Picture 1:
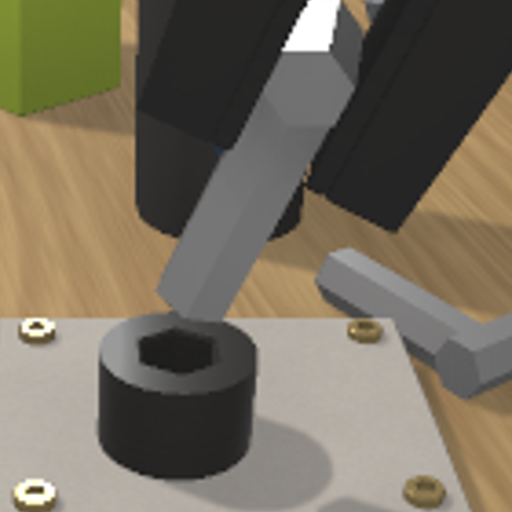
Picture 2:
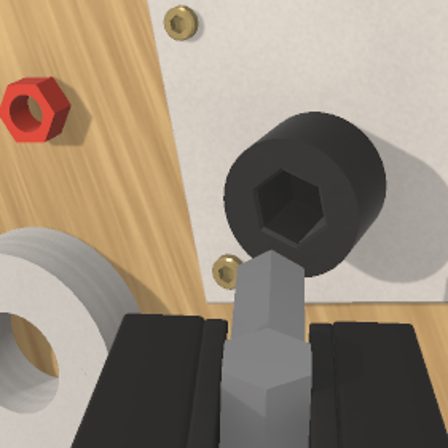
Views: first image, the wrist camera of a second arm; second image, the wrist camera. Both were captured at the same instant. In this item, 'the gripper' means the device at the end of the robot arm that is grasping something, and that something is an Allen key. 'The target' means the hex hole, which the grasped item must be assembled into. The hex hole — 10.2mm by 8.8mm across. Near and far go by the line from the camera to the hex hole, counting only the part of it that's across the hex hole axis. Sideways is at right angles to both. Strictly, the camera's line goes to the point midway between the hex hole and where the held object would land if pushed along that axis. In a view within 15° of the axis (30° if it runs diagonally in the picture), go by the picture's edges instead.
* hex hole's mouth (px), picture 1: [178, 350]
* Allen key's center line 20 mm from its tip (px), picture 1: [264, 160]
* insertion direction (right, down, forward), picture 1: [-0.01, 0.86, 0.50]
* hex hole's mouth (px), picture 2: [289, 208]
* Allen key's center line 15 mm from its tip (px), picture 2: [267, 354]
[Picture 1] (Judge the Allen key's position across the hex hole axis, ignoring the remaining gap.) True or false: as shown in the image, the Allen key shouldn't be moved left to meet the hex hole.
False
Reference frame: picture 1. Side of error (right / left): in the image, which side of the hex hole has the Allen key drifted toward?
Right
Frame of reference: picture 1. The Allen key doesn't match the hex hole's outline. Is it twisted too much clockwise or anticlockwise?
clockwise
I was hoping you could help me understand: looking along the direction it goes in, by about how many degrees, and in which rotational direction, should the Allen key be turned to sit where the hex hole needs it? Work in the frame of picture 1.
14° counterclockwise
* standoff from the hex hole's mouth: 10 mm
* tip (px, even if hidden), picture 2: [270, 281]
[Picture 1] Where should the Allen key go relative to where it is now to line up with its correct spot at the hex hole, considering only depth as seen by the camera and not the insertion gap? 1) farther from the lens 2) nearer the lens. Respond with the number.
1
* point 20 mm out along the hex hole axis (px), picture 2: [225, 272]
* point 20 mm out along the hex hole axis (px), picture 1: [186, 200]
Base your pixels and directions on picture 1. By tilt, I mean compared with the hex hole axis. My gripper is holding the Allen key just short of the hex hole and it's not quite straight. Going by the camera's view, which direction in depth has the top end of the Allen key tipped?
Toward the camera
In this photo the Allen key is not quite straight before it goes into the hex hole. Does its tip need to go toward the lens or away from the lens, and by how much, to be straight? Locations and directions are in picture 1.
Toward the lens, 7°
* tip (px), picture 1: [190, 299]
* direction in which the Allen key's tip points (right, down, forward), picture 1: [-0.35, 0.73, 0.59]
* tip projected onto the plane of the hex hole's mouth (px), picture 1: [185, 375]
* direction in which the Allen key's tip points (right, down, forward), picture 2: [0.01, -0.25, 0.97]
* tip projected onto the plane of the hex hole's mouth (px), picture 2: [299, 248]
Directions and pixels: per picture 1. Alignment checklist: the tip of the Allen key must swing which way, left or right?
right
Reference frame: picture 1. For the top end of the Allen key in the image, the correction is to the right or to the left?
left
